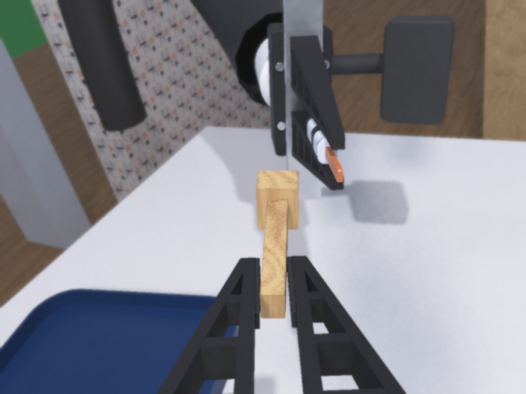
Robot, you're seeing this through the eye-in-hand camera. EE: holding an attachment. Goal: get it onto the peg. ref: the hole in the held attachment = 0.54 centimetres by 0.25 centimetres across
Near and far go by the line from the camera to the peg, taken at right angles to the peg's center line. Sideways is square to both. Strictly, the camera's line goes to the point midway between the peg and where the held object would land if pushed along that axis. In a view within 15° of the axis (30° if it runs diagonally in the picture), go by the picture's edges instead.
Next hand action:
Swing the attachment's rear end 9° to the right and 6° toward the viewer, pivoting on its leading end. Move the attachment 22.5 mm to the right and 8.4 mm away from the viewer. Then push it straight on.
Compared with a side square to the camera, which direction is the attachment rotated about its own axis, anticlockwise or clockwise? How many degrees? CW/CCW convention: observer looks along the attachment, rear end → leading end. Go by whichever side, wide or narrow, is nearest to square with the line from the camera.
4° anticlockwise
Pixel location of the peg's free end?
[340, 176]
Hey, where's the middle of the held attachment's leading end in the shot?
[278, 190]
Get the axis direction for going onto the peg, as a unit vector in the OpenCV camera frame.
[-0.07, -0.43, 0.90]
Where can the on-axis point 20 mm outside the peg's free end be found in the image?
[352, 200]
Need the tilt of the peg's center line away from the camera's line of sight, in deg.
26
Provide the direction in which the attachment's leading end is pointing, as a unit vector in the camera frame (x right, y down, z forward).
[0.05, -0.56, 0.83]
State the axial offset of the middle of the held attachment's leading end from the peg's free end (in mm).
11.1
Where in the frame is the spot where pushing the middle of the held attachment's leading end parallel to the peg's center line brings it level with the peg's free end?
[275, 178]
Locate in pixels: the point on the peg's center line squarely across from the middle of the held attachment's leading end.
[346, 189]
